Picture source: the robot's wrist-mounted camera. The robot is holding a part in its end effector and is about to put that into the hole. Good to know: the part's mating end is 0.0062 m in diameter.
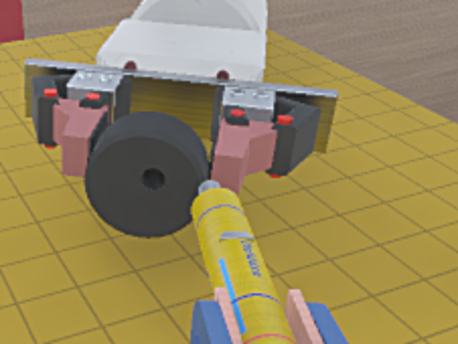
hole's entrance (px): (153,179)
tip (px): (209,189)
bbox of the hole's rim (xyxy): [141, 168, 165, 190]
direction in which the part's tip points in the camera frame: [0.00, -0.49, 0.87]
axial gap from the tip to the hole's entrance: 5 mm
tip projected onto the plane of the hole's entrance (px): (210,181)
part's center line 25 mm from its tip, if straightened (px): (203,235)

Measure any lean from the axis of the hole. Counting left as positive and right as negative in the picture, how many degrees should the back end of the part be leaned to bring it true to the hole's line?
12.3°

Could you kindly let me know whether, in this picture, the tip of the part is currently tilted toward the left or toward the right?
The tip is tilted toward the left.

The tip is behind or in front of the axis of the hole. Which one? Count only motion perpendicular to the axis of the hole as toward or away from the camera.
in front
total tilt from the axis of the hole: 12.4°
